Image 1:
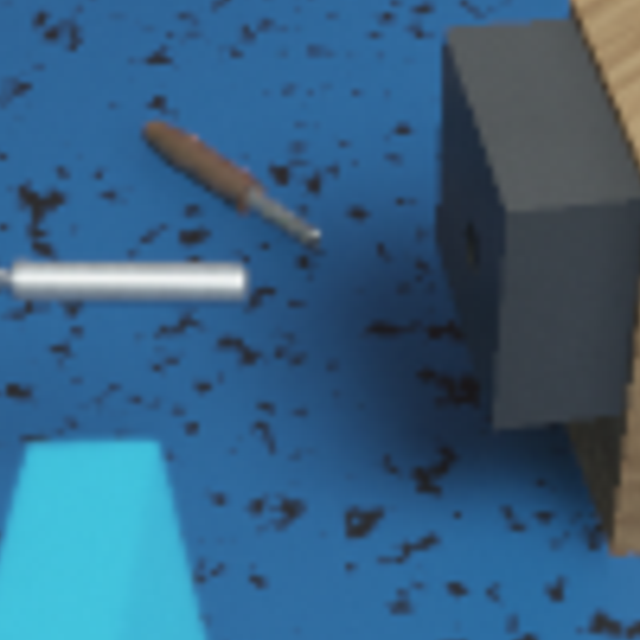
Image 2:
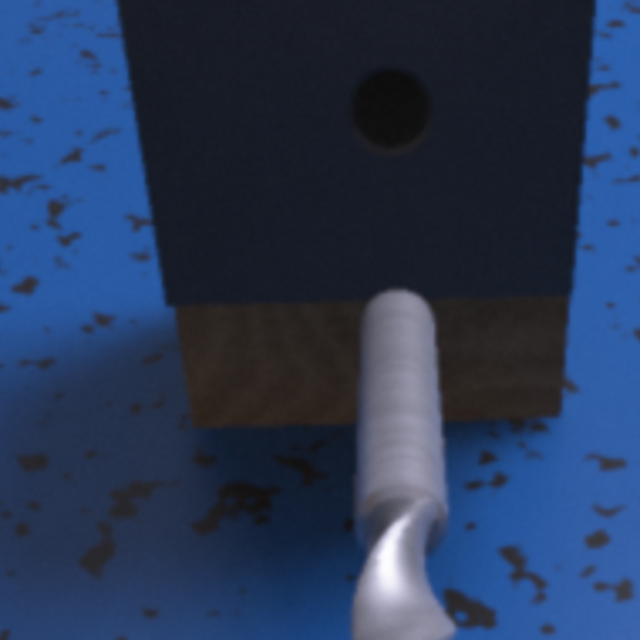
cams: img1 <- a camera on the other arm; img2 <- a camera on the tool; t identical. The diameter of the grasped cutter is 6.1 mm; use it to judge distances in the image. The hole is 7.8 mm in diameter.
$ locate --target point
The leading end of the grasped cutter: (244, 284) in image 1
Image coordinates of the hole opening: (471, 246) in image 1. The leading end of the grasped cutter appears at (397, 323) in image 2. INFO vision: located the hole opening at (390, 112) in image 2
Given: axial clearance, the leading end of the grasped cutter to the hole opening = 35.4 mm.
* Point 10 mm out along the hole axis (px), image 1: (408, 253)
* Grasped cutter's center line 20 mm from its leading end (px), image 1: (111, 282)
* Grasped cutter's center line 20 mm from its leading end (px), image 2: (399, 429)
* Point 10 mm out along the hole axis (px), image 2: (392, 157)
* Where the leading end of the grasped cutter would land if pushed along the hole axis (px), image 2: (391, 139)
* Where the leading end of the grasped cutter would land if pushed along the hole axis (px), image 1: (470, 259)
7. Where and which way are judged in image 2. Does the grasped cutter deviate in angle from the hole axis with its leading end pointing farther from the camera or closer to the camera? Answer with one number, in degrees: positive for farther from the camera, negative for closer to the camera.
9.0
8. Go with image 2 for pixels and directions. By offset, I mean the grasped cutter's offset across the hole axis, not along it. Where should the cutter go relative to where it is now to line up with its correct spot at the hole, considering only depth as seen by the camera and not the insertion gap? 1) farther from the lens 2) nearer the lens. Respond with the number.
2
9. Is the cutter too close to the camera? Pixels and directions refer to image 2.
No.
